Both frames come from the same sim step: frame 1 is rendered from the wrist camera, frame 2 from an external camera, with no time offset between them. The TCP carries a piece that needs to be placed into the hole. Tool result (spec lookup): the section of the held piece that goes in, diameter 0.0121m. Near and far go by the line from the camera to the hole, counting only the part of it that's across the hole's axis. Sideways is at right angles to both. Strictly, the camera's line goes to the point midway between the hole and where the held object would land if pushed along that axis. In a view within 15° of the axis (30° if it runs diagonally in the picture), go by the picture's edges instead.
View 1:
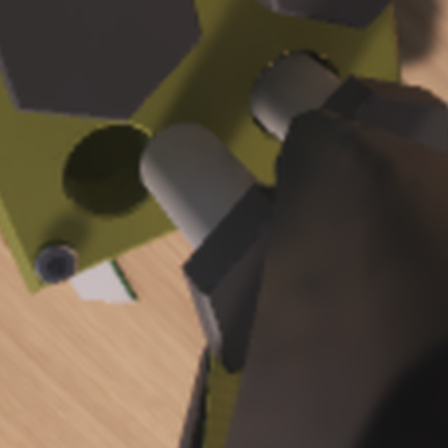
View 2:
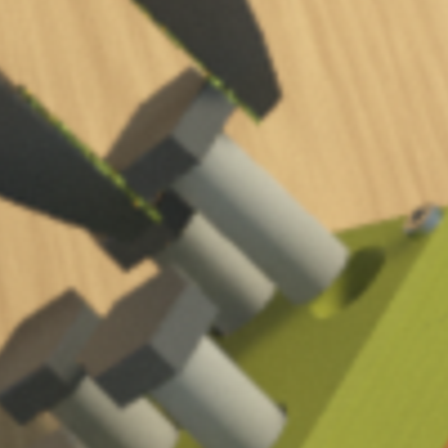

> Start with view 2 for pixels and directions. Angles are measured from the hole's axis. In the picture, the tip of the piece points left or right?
right

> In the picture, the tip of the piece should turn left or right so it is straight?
left

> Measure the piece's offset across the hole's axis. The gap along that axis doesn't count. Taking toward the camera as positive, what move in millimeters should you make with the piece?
9.4 mm

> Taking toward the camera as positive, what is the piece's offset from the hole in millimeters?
-9.4 mm

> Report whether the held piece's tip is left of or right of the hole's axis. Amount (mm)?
Left, 2.8 mm

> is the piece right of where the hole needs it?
no
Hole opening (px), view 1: [114, 172]
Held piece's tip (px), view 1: [180, 161]
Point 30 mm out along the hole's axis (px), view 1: [187, 288]
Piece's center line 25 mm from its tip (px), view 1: [253, 244]
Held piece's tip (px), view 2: [318, 274]
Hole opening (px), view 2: [348, 280]
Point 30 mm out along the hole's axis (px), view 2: [219, 147]
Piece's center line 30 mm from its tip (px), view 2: [186, 149]
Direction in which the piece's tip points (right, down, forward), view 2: [0.72, 0.69, 0.13]
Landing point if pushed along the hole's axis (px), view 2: [320, 276]
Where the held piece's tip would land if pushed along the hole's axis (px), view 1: [180, 160]

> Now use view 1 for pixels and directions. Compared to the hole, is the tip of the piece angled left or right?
Left.
